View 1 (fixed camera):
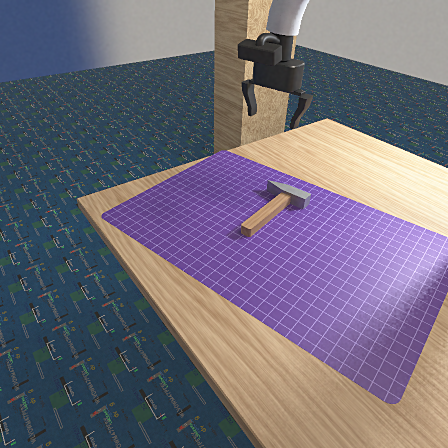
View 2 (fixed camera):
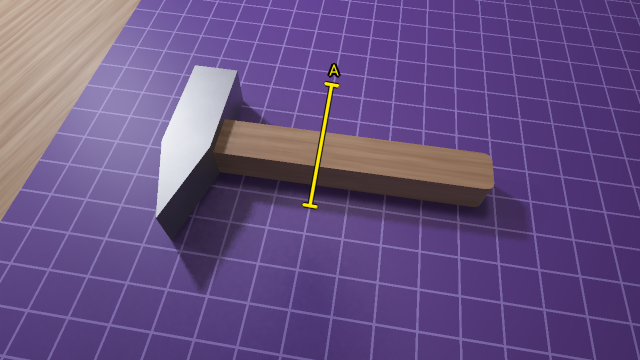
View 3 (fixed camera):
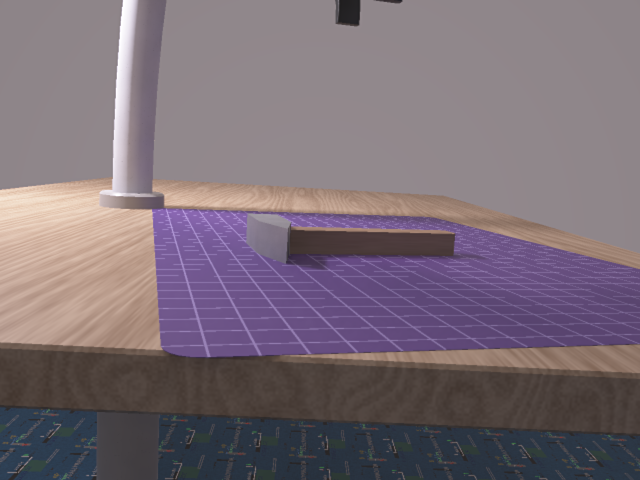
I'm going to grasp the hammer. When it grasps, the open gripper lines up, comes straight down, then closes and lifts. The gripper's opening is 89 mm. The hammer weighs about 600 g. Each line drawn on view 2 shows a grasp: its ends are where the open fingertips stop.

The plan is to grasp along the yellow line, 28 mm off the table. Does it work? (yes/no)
no
